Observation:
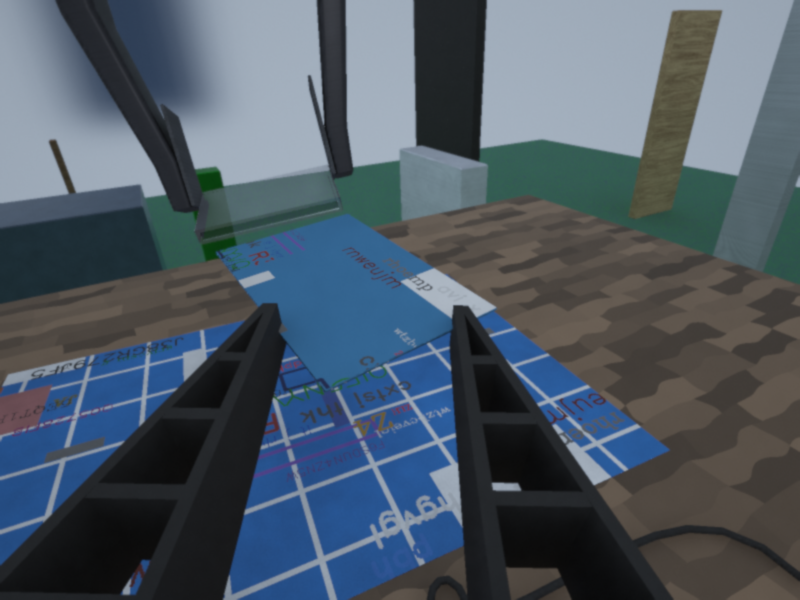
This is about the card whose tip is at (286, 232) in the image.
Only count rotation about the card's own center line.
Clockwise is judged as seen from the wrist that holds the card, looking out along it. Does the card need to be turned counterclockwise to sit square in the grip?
no
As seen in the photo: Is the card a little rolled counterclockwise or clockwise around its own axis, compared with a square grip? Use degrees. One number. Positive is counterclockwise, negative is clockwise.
2.5
